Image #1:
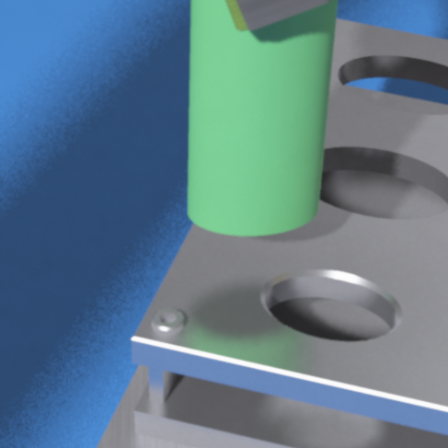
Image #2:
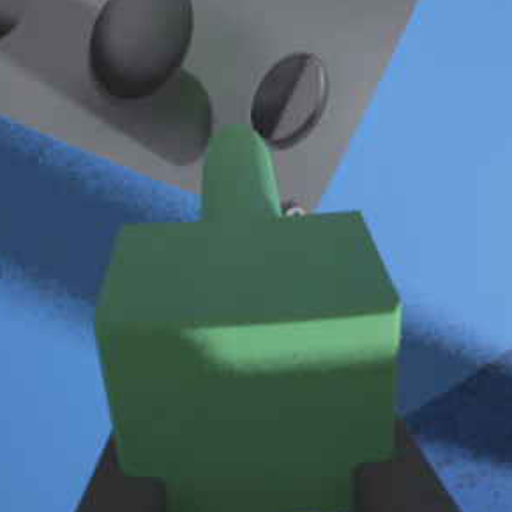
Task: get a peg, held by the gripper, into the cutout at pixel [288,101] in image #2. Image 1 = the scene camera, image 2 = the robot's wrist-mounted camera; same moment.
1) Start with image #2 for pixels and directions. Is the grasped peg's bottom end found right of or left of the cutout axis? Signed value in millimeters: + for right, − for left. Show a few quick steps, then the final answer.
Tip at (237, 173), cutout at (288, 101)
Gap along the axis ≈ 14.1 mm
Pushed straight in, it lands at (234, 153)
Its miss has a component of 66.8 px left
Scale that way ≈ 3.72 px/mm
Offset = 66.8 / 3.72 = 18.0 mm
Answer: -18.0
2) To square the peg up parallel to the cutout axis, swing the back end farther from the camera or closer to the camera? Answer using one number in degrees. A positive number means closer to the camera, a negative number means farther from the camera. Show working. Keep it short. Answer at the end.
If it were straight, the peg would be seen about 22° from end-on
It's seen about 21° from end-on
Its back end leans 22 - 21 = 1° closer to the camera, so its tip points farther from the camera
Answer: -1
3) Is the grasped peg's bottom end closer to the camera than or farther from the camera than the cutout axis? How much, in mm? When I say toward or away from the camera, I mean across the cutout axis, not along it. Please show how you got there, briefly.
Image #2: tip at (237, 173), cutout at (288, 101)
Image #1: tip at (253, 209), cutout at (331, 304)
Let g be the gap along the axis, d the offset away from image #2's camera, and s the offset to the right in image #2
s ≈ -18.0 mm
In image #2 it looks 10.9 mm out along the axis: 0.31 g + 0.94 d + 0.14 s = 10.9
In image #1 it looks 17.6 mm out along the axis: 0.73 g - 0.35 d - 0.59 s = 17.6
Solving: g = 14.2 mm, d = 9.6 mm
Answer: farther, 9.6 mm
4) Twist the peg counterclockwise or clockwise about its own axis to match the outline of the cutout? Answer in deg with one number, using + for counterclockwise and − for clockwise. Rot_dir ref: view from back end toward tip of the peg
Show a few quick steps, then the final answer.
Across its tip, its midline runs from (203, 175) to (271, 170)
Matched to the cutout, that would run from (205, 160) to (268, 185)
So it's rolled about 27° counterclockwise
Answer: -27
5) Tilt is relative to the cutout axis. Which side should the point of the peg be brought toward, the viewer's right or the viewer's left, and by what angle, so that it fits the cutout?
The viewer's left, 2°
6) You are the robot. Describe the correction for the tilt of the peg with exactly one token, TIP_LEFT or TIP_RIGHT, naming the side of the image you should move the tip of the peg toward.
TIP_LEFT
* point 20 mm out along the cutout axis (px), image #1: (338, 228)
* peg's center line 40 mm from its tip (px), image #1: (263, 33)
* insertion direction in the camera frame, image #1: [-0.09, 0.77, 0.63]
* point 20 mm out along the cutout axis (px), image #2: (299, 125)
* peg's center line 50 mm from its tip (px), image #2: (243, 266)
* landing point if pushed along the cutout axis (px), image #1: (251, 261)
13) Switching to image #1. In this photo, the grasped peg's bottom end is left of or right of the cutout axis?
left
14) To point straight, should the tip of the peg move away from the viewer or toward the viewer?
away
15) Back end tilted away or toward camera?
away
